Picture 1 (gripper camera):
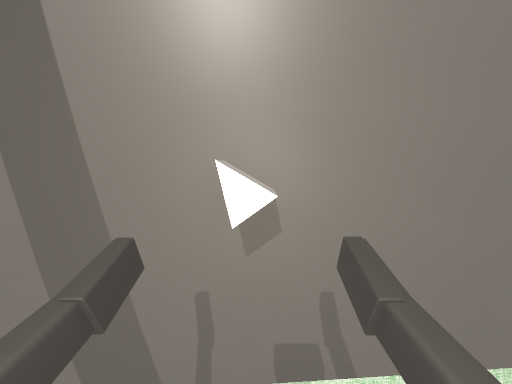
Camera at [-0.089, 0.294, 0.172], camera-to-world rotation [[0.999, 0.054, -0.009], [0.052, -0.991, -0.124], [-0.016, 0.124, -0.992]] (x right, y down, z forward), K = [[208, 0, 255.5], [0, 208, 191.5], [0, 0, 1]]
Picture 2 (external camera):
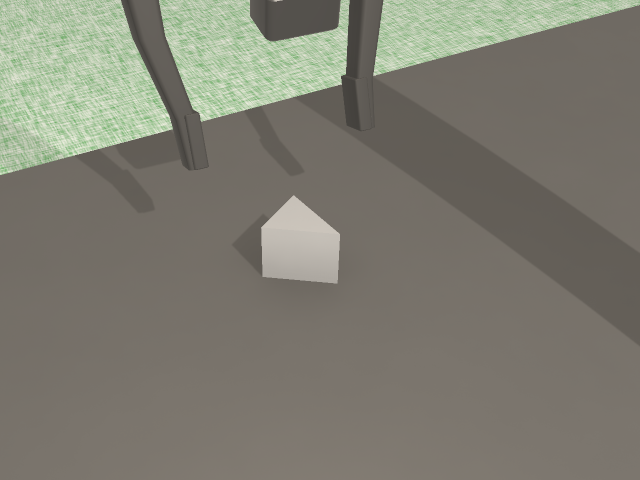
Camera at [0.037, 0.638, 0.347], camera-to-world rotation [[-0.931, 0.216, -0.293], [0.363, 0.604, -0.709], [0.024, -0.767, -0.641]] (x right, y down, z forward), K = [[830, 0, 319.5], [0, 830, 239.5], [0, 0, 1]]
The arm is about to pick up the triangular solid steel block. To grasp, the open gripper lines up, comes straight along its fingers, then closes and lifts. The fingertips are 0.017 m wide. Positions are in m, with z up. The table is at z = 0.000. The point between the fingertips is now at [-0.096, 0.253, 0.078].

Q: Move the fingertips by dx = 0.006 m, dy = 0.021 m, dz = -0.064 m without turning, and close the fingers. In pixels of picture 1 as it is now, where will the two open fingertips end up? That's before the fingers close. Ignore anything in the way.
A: [194, 193] and [317, 192]

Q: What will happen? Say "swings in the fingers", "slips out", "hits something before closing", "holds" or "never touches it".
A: holds

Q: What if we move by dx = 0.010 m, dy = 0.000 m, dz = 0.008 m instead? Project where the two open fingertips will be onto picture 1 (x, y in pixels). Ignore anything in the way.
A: [152, 262] and [370, 261]

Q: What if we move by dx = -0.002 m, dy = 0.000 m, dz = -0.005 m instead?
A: [141, 248] and [330, 248]
